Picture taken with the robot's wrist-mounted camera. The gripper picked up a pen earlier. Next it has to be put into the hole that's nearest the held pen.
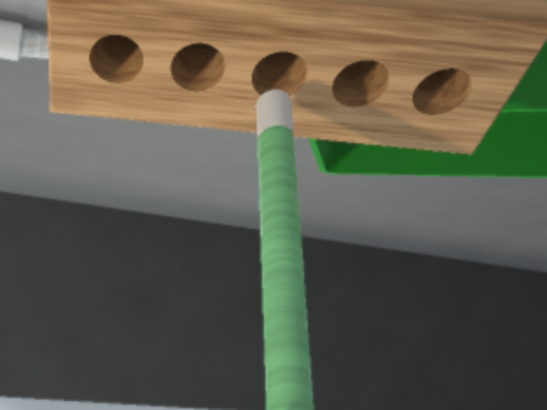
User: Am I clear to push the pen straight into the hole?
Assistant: Yes. It's lined up and straight, so guide it straight in.
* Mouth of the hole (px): (279, 76)
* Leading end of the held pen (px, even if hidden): (273, 101)
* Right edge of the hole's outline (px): (307, 71)
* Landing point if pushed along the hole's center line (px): (272, 76)
